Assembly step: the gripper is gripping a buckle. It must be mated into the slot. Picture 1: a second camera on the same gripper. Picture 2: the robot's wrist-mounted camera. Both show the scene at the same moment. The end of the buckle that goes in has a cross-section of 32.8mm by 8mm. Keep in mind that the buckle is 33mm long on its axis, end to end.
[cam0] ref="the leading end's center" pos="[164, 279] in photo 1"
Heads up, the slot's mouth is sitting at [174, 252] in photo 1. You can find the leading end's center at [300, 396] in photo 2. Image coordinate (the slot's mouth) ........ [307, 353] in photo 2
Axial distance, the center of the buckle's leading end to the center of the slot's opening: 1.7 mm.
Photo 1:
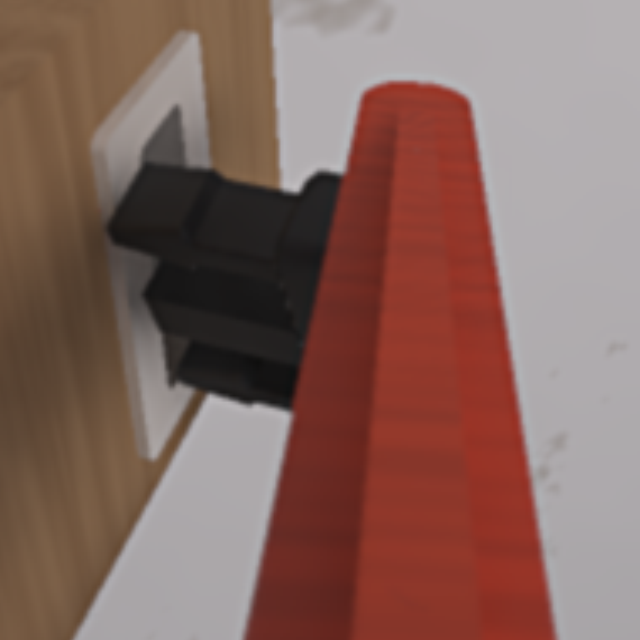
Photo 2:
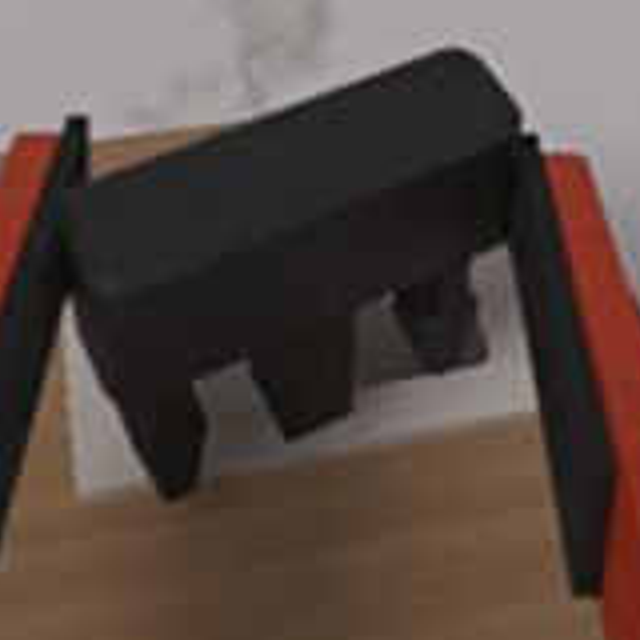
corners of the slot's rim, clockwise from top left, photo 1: [179, 97], [204, 335], [169, 396], [137, 152]
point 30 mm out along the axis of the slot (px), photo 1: [448, 314]
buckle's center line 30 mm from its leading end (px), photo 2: [298, 177]
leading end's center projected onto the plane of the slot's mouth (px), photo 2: [300, 407]
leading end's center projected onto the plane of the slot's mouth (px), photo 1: [148, 276]
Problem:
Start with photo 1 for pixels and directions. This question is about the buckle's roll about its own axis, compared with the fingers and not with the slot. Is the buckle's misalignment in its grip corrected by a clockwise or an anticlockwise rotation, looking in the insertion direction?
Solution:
Clockwise
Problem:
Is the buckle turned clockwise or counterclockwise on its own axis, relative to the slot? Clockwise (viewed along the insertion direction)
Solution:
counterclockwise
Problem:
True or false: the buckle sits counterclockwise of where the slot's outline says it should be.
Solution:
True.
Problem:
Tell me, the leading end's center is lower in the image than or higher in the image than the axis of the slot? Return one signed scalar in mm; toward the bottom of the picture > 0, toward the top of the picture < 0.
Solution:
2.9
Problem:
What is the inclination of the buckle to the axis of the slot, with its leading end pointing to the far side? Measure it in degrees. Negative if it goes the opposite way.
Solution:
3
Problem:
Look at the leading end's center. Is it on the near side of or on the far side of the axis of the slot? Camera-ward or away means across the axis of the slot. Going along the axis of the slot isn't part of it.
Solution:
near side
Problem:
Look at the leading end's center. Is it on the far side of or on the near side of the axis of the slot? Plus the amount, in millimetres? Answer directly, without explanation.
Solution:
near side, 5.1 mm
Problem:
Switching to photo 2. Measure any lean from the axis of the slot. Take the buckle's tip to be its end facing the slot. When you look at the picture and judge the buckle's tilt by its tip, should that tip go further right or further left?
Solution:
The tip should go further left.
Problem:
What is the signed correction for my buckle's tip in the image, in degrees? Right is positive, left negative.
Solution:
-2°
